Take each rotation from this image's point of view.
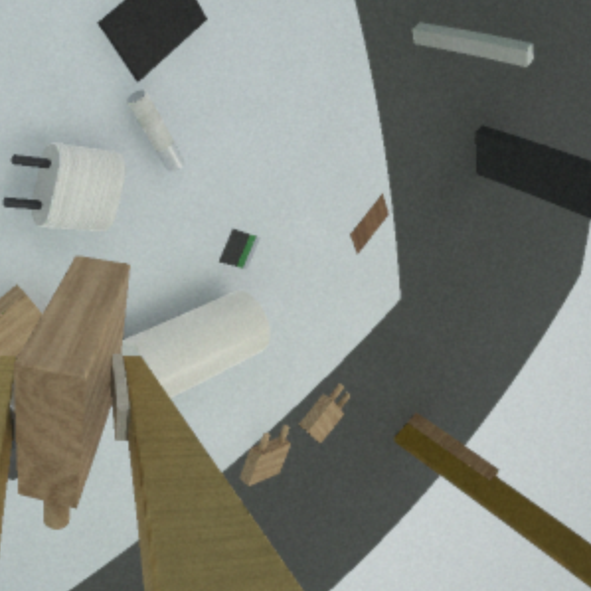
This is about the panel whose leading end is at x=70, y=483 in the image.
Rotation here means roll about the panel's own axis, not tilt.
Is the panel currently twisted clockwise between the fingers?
yes
